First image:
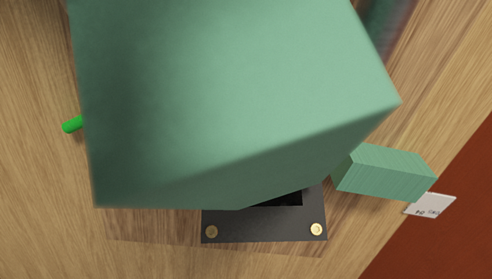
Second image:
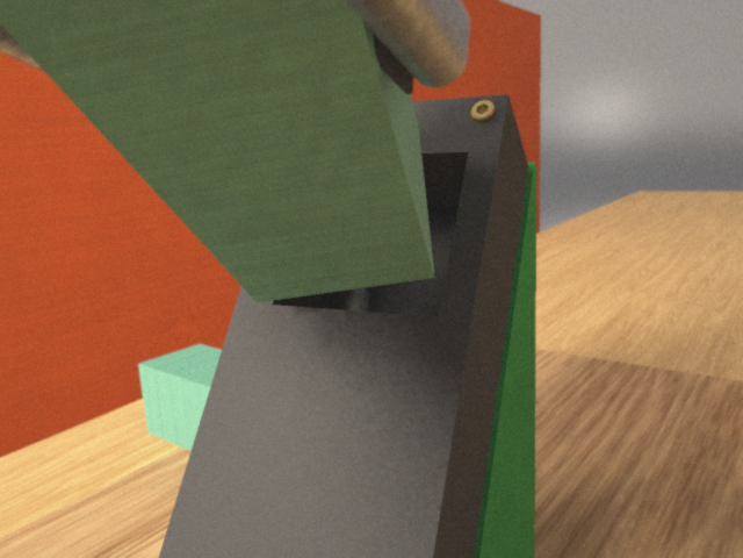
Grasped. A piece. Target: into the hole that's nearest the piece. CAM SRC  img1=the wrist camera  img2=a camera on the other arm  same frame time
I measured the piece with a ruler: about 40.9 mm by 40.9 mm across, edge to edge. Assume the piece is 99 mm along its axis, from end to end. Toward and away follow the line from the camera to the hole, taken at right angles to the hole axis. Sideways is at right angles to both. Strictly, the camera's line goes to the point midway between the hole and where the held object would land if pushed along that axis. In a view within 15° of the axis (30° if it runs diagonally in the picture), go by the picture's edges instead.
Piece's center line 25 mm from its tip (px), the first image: [259, 144]
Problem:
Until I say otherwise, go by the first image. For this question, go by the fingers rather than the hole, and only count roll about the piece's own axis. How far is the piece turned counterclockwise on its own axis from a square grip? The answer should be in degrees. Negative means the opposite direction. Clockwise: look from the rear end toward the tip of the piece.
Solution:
16
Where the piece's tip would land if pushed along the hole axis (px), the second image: [358, 234]
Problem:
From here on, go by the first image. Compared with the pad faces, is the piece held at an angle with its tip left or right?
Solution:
Right
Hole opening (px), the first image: [258, 164]
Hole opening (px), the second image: [369, 228]
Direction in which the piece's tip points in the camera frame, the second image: [0.21, 0.42, 0.88]
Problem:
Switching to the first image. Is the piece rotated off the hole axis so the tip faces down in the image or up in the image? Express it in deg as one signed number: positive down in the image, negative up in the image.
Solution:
-2
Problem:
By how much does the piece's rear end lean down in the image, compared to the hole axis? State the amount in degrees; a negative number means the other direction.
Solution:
2
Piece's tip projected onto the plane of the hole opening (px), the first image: [263, 161]
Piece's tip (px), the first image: [264, 156]
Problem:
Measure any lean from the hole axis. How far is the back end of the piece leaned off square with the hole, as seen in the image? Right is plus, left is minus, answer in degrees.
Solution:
-9°
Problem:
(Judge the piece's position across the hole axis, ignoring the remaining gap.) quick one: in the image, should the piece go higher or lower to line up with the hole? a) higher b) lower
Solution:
b
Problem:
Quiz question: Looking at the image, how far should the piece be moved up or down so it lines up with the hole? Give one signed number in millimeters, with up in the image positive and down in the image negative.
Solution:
-1.6 mm
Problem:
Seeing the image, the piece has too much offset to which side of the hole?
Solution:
The right
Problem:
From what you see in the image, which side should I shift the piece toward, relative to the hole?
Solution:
The left
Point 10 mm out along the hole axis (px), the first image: [259, 160]
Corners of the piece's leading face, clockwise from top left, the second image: [260, 156], [418, 128], [434, 277], [256, 302]
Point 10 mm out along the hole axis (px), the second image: [354, 208]
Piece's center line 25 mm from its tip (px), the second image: [310, 149]
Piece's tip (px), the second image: [340, 212]
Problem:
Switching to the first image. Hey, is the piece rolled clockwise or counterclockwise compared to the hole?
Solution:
Counterclockwise
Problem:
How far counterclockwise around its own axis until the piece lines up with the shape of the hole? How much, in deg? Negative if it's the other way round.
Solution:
-16
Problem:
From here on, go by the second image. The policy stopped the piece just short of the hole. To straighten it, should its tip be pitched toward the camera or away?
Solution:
Its tip should be pitched toward the camera.
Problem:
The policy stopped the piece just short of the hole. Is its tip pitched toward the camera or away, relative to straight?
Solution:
Its tip is pitched away from the camera.
